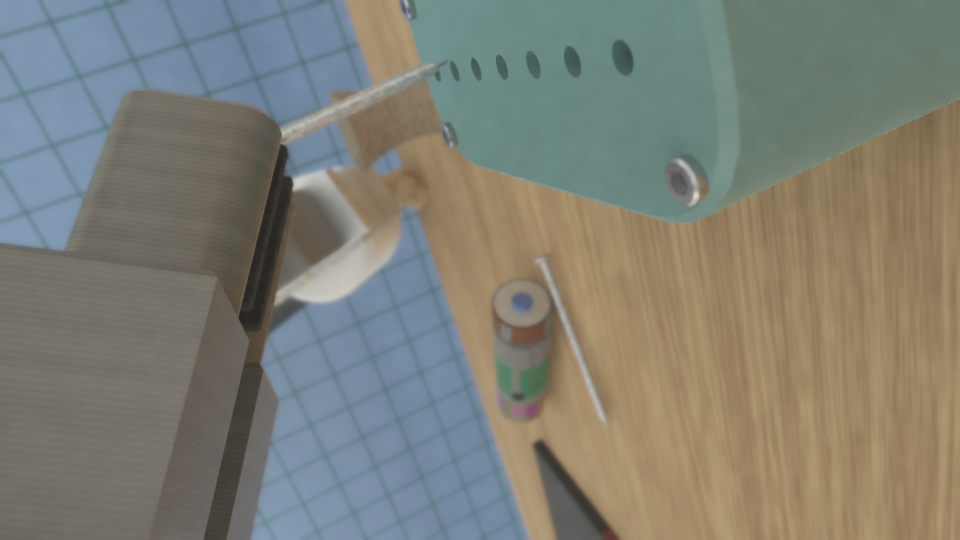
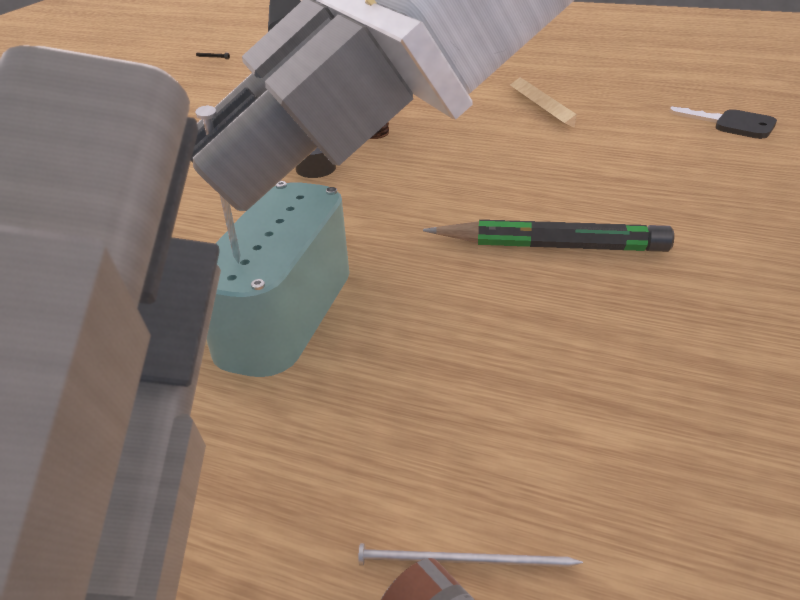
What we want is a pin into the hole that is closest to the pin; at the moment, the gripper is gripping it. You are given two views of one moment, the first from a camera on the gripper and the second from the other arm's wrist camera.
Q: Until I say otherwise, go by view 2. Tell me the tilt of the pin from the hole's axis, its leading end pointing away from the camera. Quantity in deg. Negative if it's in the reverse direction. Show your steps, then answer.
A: If it were straight, the pin would be seen about 57° from end-on
It's seen about 48° from end-on
Its rear end leans 57 - 48 = 9° toward the camera, so its leading end points away from the camera
Answer: 9
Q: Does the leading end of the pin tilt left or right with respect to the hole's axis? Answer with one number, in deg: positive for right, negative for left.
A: 0
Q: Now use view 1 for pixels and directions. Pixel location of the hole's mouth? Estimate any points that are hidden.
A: x=454, y=71
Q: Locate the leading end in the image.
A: x=447, y=60
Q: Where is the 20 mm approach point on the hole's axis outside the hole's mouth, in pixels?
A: x=321, y=118
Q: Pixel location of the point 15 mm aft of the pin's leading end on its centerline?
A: x=351, y=105
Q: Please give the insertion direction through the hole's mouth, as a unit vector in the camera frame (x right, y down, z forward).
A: [0.89, -0.39, 0.25]
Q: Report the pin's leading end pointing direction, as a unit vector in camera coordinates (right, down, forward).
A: [0.89, -0.44, 0.09]
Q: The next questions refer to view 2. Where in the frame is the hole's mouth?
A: x=244, y=262
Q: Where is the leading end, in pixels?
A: x=238, y=263
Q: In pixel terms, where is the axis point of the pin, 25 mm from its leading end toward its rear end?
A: x=224, y=199
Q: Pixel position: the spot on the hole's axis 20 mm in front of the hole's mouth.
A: x=232, y=206
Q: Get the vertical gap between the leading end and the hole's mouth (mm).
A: 0.2 mm
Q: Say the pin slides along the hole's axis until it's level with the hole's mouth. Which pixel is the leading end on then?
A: x=238, y=263
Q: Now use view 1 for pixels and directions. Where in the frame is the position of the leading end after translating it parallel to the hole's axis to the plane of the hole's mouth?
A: x=448, y=60
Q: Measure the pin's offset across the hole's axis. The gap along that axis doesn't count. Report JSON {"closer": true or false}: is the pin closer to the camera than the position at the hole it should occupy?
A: {"closer": false}
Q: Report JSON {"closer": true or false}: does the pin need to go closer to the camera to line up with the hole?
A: {"closer": true}
